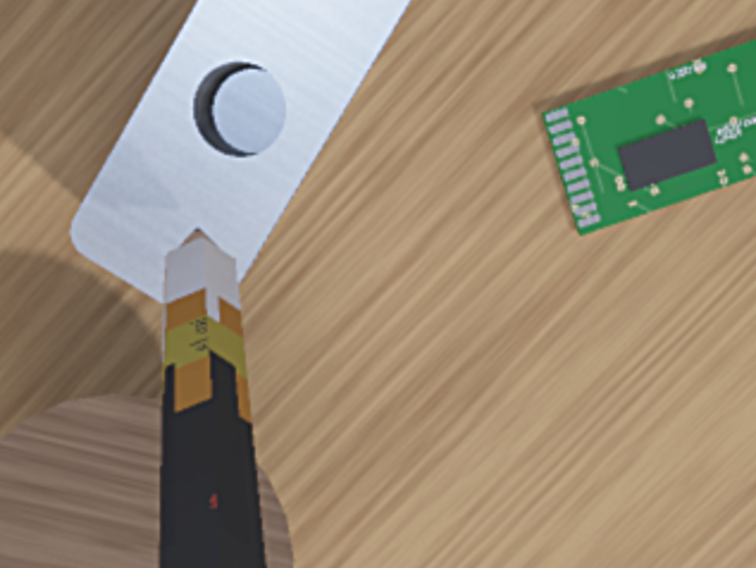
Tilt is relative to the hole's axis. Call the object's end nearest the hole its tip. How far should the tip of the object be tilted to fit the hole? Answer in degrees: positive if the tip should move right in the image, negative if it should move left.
+6°
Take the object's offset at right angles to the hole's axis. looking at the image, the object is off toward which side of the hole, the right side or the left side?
the left side
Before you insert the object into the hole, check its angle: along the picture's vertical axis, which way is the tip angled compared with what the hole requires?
Up
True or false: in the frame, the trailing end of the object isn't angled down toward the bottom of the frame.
False
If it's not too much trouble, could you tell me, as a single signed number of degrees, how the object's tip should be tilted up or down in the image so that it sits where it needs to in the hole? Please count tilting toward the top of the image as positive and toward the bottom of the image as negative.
-16°
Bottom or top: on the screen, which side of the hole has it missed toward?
bottom
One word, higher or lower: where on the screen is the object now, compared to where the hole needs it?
lower
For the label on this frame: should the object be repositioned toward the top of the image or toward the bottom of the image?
Top
